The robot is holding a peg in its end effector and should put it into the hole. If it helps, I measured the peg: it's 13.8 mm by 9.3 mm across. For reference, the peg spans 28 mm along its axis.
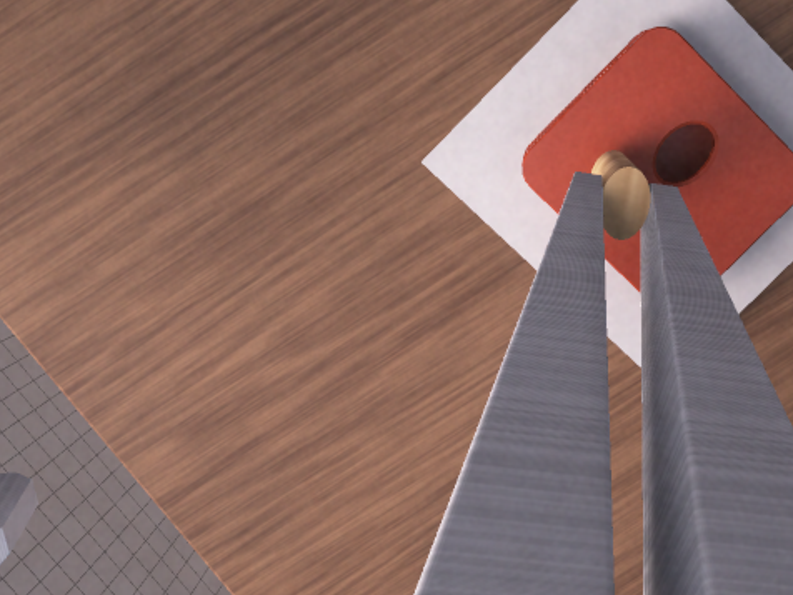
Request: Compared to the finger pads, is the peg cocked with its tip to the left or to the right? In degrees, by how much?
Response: 0°
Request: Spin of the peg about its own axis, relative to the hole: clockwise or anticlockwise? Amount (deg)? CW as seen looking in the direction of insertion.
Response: Anticlockwise, 35°
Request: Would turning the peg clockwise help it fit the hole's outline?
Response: Yes.
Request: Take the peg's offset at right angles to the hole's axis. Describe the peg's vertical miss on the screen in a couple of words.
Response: Too far down
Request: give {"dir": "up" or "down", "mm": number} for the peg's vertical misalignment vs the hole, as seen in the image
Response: {"dir": "down", "mm": 5.8}
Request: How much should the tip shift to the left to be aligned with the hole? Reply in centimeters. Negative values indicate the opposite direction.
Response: -1.65
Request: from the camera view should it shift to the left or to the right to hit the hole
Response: to the right
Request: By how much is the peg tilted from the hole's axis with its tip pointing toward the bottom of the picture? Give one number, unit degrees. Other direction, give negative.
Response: 0
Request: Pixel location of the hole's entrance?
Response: (685, 154)
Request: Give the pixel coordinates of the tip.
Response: (610, 181)
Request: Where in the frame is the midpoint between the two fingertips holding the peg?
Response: (621, 193)
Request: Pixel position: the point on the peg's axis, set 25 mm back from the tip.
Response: (623, 200)
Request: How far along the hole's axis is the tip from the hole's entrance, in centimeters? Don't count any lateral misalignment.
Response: Hard to tell when looking along the axis: about 0.00 to 0.30 cm. A side view would settle it.
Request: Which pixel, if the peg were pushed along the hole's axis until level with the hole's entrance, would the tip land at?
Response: (610, 181)
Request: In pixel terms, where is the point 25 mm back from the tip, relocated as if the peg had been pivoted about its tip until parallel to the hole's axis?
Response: (622, 200)
